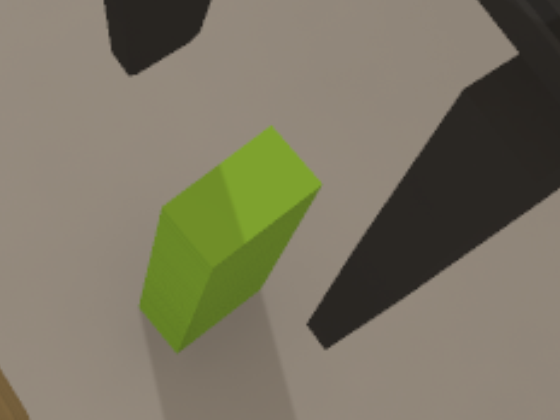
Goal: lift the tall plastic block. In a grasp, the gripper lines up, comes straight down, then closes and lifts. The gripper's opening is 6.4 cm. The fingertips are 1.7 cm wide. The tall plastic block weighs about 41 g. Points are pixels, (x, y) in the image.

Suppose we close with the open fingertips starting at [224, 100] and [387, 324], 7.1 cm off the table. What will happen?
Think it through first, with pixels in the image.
Way in: clear.
The fingers overlap it by 1.1 cm from their tips.
Width at the pads: 1.8 cm
Once gripped, the pads press on it head-on.
Weight: about 41 g
Center of mass: [218, 254], 1.2 cm horizontally from the middle of where it's gripped
The pads can hold that.
Answer: It's held firmly, and lifts cleanly.
